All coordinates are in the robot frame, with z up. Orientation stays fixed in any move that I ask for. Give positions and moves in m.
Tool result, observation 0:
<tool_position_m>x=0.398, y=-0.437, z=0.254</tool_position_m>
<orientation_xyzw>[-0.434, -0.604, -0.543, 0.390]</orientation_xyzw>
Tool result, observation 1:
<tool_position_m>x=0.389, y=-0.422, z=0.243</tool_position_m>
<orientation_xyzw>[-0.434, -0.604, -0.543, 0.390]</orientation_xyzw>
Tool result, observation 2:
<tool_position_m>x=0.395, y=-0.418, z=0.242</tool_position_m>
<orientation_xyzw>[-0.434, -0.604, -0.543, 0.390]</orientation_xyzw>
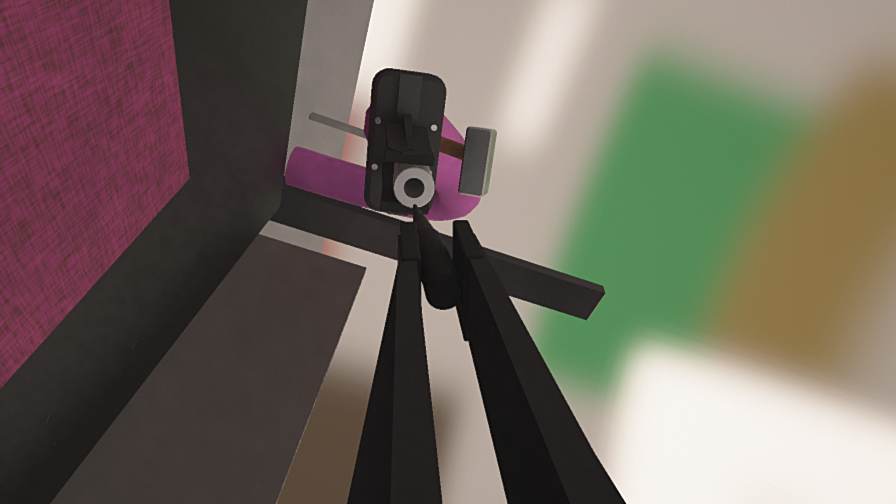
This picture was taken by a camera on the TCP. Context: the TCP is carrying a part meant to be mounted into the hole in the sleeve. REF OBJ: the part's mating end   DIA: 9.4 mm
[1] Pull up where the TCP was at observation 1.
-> x=0.389, y=-0.422, z=0.243
